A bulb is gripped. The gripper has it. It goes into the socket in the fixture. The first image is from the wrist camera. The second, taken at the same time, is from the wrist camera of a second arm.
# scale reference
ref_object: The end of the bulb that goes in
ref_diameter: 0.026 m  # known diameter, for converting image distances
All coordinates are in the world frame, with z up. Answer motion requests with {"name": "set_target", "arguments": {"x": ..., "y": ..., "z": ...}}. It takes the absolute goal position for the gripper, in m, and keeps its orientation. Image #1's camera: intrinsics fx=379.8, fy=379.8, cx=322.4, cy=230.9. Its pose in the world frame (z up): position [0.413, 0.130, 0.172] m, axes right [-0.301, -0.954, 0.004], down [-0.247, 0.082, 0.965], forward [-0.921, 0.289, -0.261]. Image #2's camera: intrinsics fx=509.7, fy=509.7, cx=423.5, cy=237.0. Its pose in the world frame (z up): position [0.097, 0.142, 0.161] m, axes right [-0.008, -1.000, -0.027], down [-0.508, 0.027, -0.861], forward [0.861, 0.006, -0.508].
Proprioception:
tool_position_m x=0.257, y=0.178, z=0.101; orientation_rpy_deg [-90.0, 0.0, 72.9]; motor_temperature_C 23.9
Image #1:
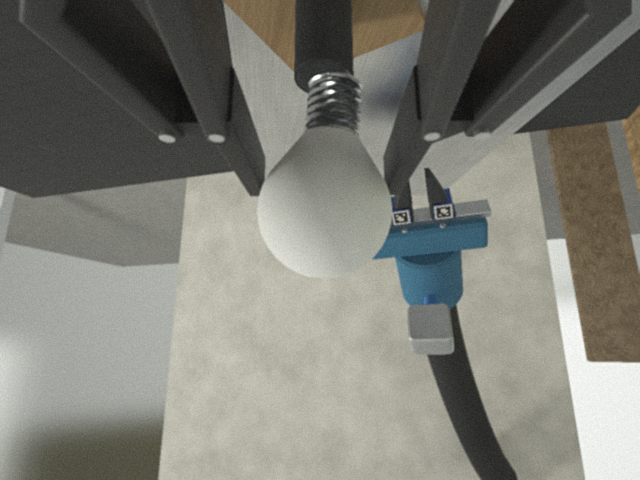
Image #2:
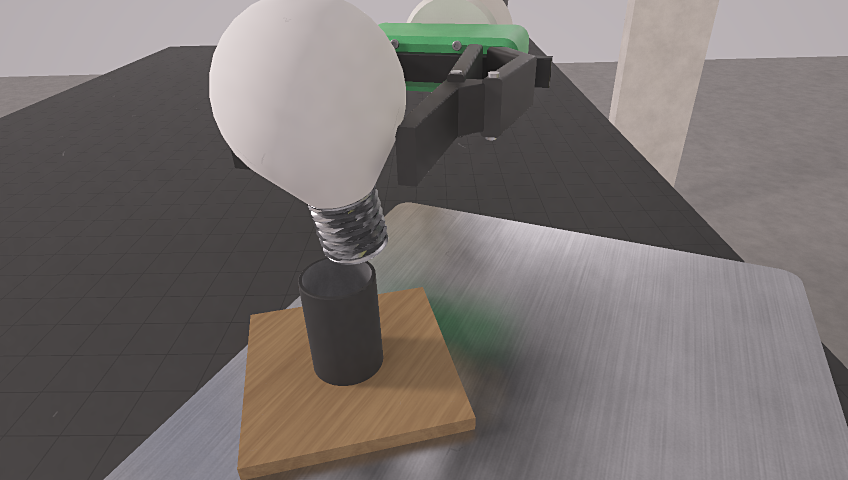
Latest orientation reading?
[-90.0, 0.0, 72.9]

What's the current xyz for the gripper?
x=0.257, y=0.178, z=0.101

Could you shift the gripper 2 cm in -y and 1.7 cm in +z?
{"name": "set_target", "arguments": {"x": 0.257, "y": 0.158, "z": 0.118}}
